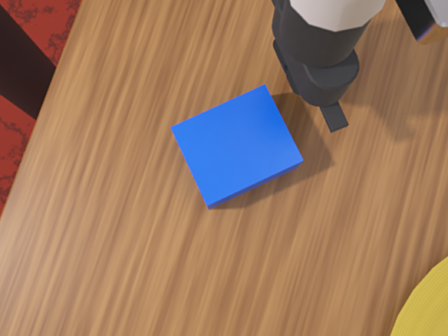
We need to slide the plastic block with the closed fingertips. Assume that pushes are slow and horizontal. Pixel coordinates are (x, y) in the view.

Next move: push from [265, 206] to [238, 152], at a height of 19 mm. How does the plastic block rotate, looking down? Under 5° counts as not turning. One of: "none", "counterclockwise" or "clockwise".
none
